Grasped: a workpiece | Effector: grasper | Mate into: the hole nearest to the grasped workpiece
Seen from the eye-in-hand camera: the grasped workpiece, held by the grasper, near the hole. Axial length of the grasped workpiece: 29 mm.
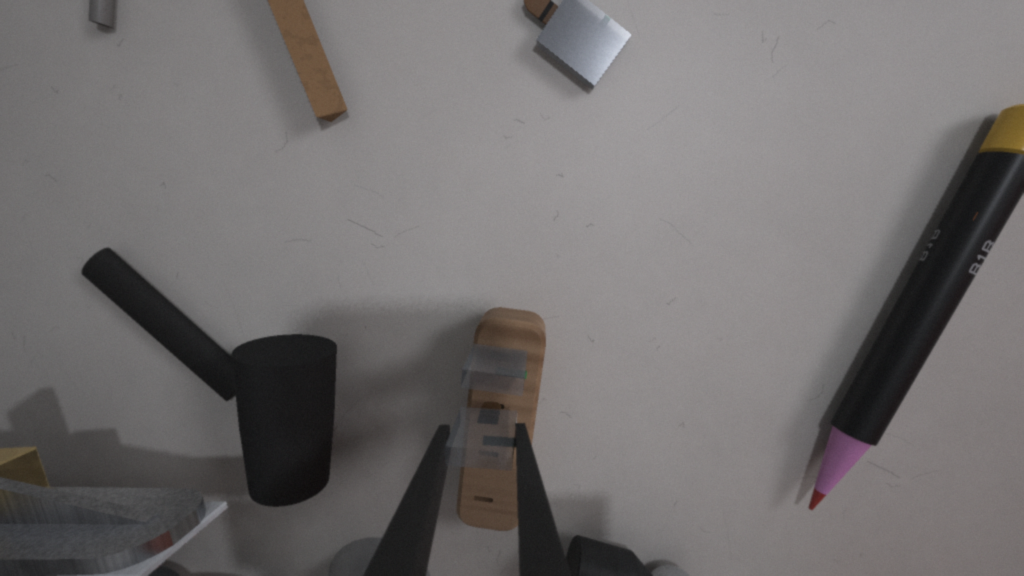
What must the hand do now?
Twist the workpiece 5 degrees clockwise, as seen from its rear end. Shift the workpiece 0.7 mm to the right and 1.9 mm away from the viewer. Then push it straight in.

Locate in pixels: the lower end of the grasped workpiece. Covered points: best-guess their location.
[492, 402]

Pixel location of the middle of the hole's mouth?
[494, 405]

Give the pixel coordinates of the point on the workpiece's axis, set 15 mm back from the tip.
[486, 427]

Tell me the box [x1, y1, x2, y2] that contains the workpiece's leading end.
[486, 401, 498, 403]

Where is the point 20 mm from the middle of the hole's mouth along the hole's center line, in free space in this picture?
[485, 440]

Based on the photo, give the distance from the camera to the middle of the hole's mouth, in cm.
14.0 cm

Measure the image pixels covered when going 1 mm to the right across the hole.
3.3

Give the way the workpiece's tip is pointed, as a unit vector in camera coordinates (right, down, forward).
[0.07, -0.21, 0.98]

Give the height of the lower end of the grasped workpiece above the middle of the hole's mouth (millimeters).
2.1

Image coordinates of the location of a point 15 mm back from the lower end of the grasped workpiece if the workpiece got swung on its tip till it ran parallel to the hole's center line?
[486, 427]

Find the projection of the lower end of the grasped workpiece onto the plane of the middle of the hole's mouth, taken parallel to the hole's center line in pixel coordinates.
[493, 399]

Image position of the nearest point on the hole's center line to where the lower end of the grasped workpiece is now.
[493, 408]
